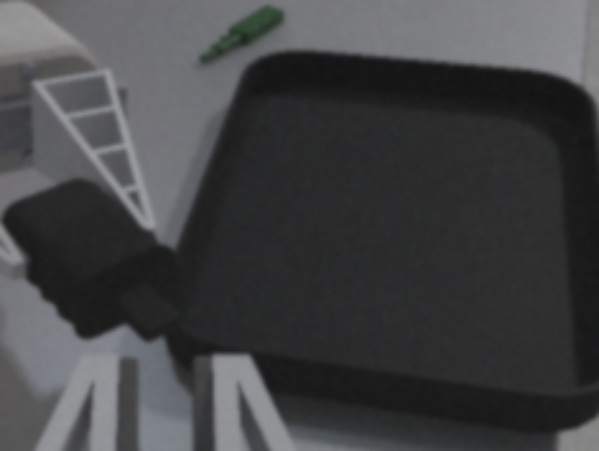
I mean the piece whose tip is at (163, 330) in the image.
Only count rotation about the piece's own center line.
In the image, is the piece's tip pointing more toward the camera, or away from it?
toward
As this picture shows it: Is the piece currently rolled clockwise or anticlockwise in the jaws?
anticlockwise
